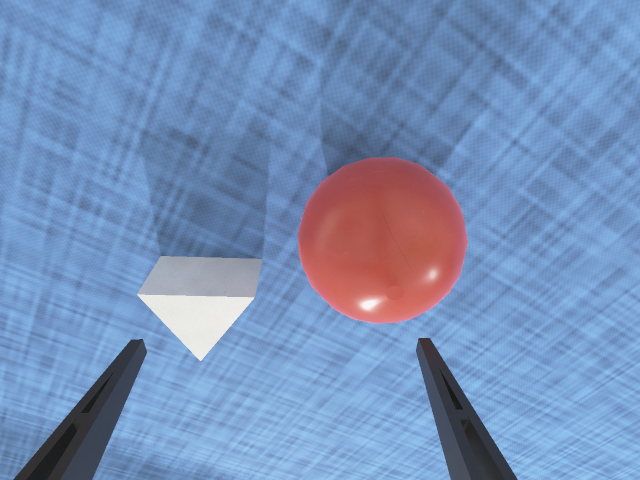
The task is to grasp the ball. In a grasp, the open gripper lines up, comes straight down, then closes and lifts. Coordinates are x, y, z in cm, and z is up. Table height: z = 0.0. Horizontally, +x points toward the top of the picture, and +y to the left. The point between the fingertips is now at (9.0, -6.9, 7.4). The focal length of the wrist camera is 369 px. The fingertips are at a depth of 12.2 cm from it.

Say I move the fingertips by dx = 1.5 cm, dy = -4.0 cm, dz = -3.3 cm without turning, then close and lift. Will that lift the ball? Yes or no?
Yes

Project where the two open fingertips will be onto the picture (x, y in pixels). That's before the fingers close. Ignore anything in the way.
(271, 252) and (503, 252)

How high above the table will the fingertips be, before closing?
4.1 cm
